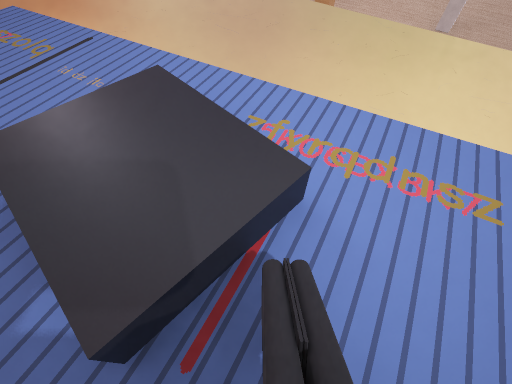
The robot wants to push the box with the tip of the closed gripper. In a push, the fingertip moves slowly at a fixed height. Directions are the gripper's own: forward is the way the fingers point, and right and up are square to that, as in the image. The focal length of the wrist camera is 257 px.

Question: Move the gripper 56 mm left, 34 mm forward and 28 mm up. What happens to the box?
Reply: It slides along with almost no turn.

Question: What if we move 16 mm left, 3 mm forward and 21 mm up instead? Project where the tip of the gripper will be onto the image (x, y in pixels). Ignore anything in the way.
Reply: (239, 225)

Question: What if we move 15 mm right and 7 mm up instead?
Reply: (328, 269)
